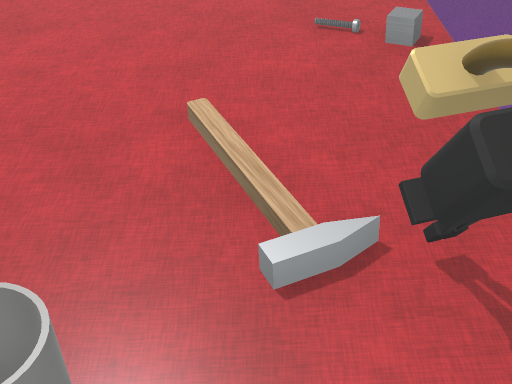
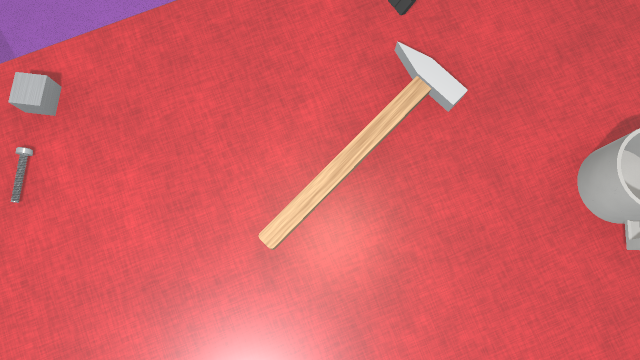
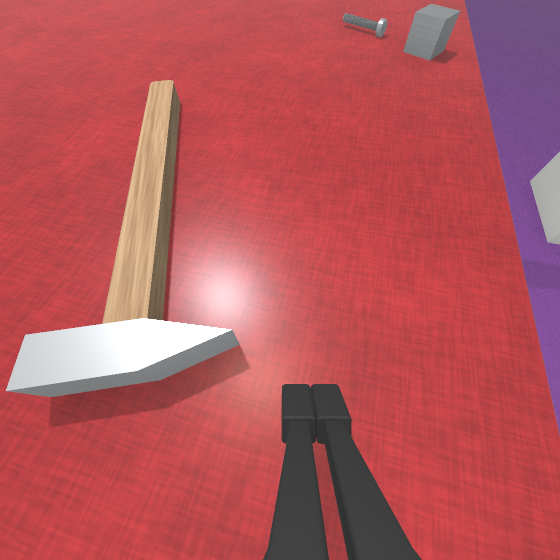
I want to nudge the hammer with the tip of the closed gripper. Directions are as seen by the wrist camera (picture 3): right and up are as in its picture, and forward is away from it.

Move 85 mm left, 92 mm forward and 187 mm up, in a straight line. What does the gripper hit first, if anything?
Nothing

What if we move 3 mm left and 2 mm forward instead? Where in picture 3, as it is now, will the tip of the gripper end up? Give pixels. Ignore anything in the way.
(302, 392)
